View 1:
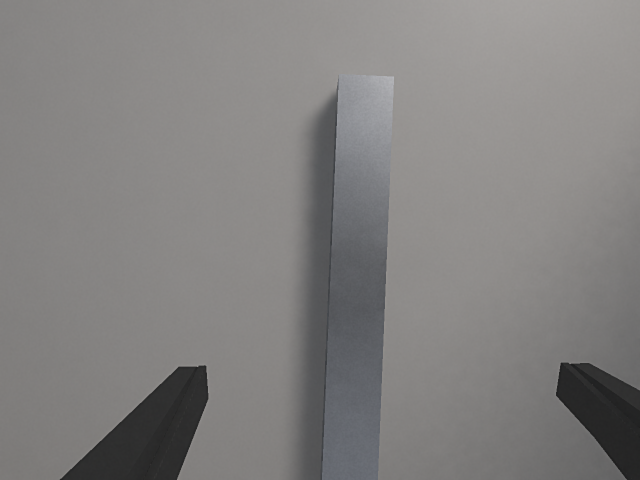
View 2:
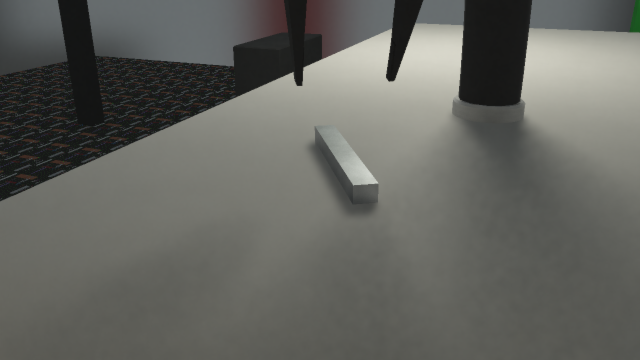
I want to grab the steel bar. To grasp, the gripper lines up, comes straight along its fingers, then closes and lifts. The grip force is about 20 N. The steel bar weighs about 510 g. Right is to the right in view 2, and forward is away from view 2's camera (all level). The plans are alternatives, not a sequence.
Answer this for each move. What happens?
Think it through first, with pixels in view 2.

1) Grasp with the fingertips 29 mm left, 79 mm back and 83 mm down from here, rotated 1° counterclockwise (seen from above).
Open fingertips: [263, 207] and [358, 197]
Their height above the table: 2 mm
Way in: a finger hits the steel bar at [363, 184].
Answer: A finger hits the steel bar on the way in.

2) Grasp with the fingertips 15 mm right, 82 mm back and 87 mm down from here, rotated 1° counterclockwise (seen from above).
Open fingertips: [318, 212] and [410, 202]
Their height above the table: -1 mm
Way in: a finger hits the table at [414, 203].
Answer: A finger hits the table on the way in.

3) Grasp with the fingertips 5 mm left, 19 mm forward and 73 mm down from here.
Open fingertips: [298, 155] and [377, 149]
Their height above the table: 12 mm
Way in: clear.
The fingers overlap it by 6 mm from their tips.
Width at the pads: 21 mm
Once gripped, the pads press on it head-on.
Weight: about 510 g
Center of mass: [341, 158]
The pads can hold that.
Answer: It's held firmly, and lifts cleanly.
